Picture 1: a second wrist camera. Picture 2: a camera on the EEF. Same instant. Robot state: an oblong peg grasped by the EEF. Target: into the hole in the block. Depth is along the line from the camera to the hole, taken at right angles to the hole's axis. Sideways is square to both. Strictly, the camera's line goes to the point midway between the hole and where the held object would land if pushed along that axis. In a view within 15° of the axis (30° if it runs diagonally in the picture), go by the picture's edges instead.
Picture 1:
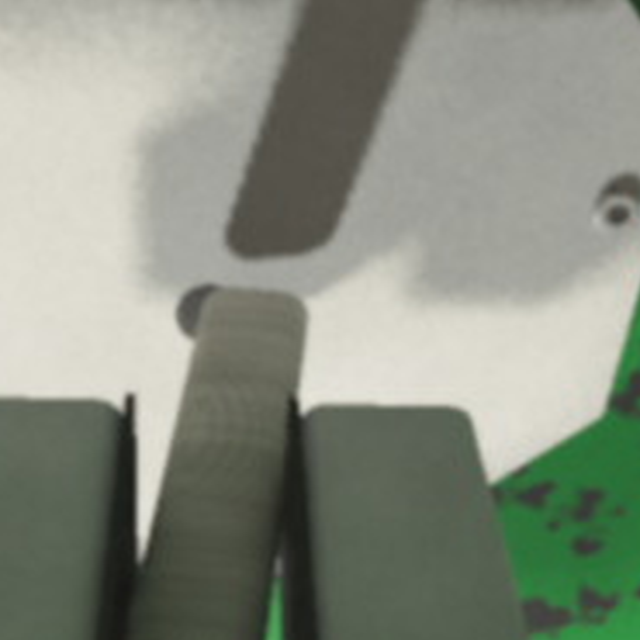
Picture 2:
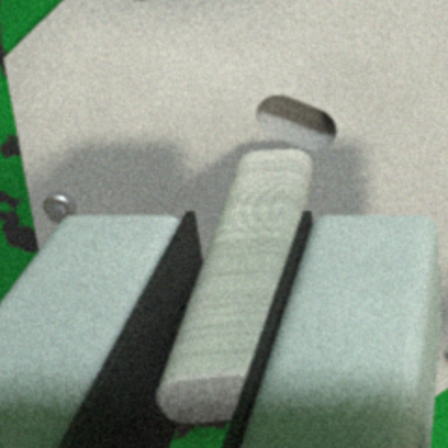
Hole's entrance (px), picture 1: (231, 324)
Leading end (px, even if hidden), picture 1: (256, 311)
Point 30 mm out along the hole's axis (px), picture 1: (231, 514)
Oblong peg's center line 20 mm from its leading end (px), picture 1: (230, 449)
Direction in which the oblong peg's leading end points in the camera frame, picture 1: [0.11, -0.63, 0.77]
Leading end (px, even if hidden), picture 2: (275, 166)
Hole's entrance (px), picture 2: (296, 122)
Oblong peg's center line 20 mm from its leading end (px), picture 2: (254, 248)
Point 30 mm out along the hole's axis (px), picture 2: (237, 264)
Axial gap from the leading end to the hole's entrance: 5 mm
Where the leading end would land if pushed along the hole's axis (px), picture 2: (283, 148)
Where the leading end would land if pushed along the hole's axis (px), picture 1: (255, 287)
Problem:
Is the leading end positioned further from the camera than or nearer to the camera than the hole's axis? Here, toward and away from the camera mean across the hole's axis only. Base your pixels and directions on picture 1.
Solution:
Nearer
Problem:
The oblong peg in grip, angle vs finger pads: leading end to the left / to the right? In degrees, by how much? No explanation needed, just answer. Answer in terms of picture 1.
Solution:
7° right
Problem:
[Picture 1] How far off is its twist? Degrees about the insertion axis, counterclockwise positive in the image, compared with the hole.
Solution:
+26
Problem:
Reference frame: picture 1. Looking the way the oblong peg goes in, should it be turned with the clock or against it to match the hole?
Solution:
With it
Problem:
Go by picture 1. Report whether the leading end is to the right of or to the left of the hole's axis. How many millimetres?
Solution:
2 mm right
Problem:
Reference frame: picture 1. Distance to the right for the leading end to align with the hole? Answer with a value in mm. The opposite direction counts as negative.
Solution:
-2
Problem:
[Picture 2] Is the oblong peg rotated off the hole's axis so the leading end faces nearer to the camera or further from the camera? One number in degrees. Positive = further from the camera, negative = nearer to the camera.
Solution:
8
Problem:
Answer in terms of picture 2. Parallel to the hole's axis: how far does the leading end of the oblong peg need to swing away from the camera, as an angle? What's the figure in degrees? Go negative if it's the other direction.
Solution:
-8
